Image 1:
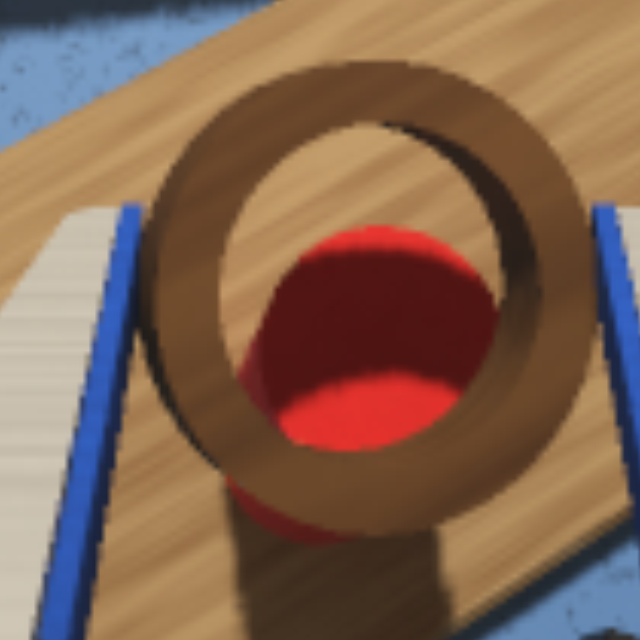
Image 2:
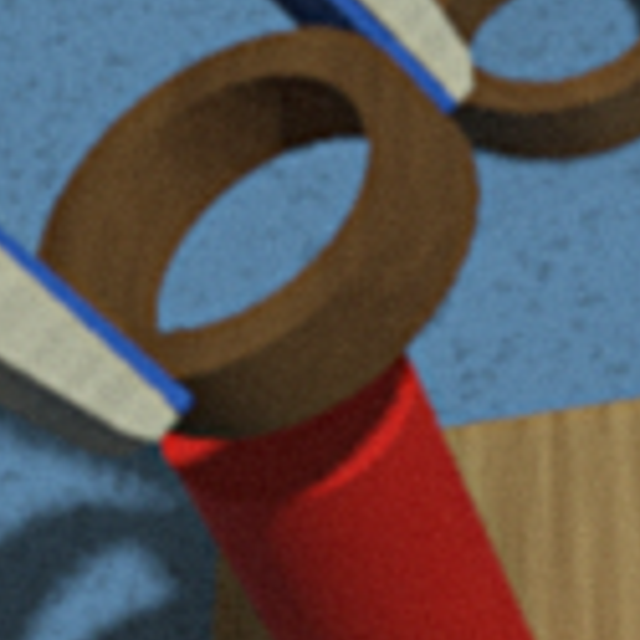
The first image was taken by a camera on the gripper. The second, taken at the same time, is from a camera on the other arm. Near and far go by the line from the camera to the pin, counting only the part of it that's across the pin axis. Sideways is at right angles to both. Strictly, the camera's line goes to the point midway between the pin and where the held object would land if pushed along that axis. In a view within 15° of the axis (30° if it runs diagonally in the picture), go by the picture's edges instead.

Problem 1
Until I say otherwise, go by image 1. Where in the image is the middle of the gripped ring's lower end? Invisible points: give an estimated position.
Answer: (351,284)

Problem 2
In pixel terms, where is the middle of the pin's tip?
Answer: (384,352)

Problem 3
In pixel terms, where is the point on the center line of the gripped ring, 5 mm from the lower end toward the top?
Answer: (371,290)

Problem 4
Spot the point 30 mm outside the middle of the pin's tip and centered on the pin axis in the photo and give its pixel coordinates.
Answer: (454,262)

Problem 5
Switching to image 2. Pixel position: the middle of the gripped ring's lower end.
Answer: (293,263)

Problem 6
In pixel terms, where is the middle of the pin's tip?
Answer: (287,401)

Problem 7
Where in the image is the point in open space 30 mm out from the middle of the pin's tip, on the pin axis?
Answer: (144,118)

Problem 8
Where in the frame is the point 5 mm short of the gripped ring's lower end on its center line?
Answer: (249,220)

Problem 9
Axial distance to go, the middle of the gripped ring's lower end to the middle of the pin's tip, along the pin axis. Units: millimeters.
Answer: 12 mm

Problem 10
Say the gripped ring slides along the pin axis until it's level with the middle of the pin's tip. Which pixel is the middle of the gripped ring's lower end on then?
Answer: (343,369)

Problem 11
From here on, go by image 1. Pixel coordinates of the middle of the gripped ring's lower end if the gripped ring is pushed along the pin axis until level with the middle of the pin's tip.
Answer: (330,319)

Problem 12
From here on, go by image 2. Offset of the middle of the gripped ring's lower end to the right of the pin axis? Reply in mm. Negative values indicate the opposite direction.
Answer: 4

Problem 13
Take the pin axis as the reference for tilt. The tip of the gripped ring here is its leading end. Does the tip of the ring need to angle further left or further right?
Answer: Further left

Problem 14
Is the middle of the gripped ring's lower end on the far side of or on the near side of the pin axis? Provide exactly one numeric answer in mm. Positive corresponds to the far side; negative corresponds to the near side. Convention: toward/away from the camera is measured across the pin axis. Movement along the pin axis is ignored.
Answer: 1

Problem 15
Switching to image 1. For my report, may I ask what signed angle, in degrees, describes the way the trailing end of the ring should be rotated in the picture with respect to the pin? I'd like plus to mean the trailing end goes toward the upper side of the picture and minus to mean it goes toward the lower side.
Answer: +14°

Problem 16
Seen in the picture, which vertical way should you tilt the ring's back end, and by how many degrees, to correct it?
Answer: Up, 14°
